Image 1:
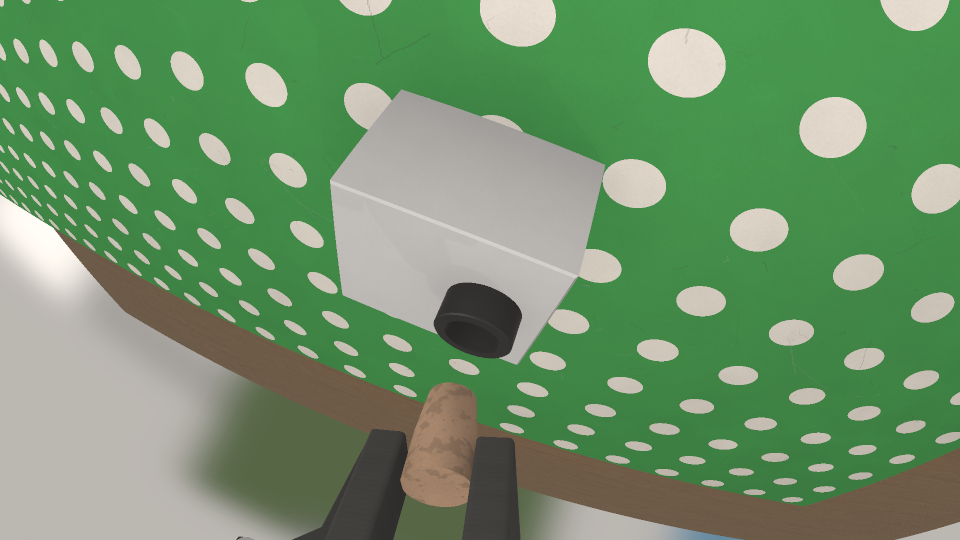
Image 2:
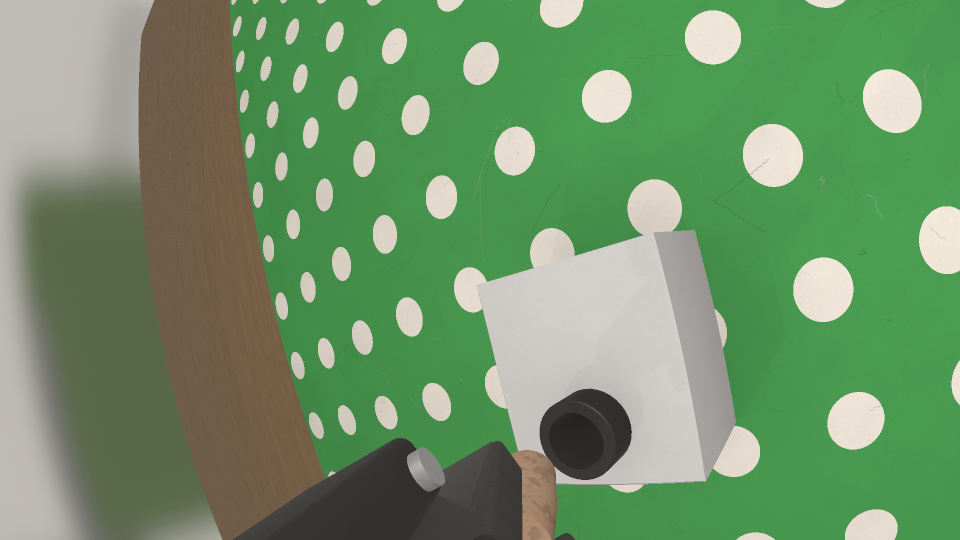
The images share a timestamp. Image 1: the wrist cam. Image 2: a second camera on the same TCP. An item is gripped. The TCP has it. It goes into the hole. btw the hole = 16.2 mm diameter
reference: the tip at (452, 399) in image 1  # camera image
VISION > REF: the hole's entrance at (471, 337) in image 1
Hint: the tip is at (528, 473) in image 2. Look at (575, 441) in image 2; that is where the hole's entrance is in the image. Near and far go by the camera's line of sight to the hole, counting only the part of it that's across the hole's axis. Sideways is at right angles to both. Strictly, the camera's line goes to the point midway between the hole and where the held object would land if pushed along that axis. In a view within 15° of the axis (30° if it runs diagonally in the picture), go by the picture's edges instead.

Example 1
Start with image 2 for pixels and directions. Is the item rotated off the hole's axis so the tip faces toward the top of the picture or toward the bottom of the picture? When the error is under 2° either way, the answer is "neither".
Up
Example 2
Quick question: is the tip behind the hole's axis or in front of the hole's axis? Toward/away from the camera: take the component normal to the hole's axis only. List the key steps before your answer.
Image 2: tip at (528, 473), hole at (575, 441)
Image 1: tip at (452, 399), hole at (471, 337)
Let g be the gap along the axis, d the offset away from image 2's camera, and s the offset downward in image 2
s ≈ -0.6 mm
In image 2 it looks 13.4 mm out along the axis: 0.61 g + 0.8 d = 13.4
In image 1 it looks 17.3 mm out along the axis: 0.9 g + 0.38 d - 0.21 s = 17.3
Solving: g = 17.7 mm, d = 3.2 mm
Answer: Behind
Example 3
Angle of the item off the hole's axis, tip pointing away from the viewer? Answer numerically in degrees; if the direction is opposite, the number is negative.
19
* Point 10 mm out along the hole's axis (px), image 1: (459, 369)
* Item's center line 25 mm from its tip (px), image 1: (438, 476)
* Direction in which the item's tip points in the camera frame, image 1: [0.06, -0.51, 0.86]
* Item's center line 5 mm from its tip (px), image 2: (525, 484)
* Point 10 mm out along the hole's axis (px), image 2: (555, 457)
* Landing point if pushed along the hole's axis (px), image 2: (565, 446)
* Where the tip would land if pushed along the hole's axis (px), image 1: (473, 344)
